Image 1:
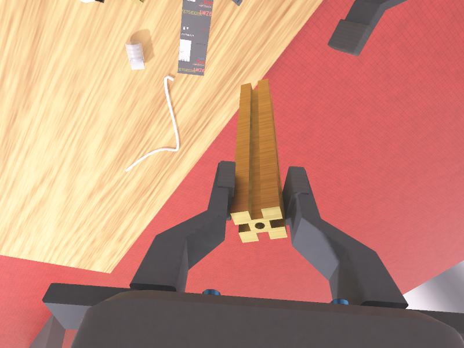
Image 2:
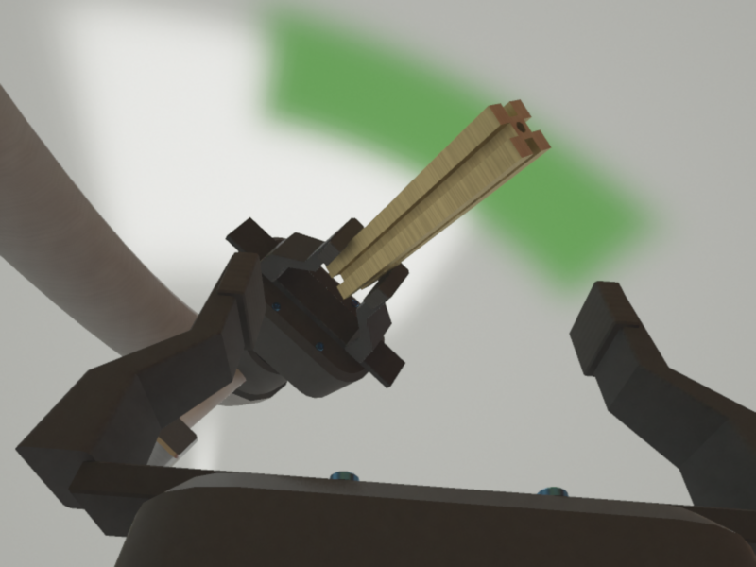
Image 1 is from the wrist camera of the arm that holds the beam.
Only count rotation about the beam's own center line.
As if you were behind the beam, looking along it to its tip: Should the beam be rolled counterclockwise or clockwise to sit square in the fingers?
Clockwise
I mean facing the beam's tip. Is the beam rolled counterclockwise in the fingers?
No
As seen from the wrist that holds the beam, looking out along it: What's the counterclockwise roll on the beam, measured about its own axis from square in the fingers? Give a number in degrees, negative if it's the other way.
20
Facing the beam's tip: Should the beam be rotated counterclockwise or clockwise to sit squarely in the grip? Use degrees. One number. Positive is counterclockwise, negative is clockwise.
20
